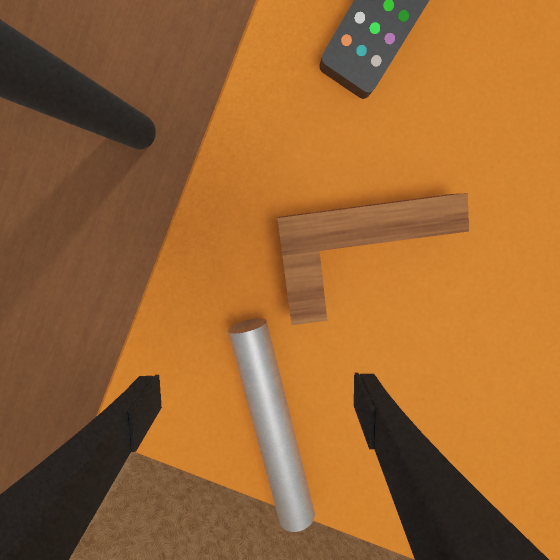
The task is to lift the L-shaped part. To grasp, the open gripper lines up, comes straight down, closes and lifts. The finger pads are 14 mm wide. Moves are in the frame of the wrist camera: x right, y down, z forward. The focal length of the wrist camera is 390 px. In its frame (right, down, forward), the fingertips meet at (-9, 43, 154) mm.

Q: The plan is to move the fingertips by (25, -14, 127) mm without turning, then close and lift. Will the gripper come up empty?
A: Yes

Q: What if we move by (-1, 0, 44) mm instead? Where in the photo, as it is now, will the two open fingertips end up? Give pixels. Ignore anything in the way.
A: (185, 366) and (335, 365)
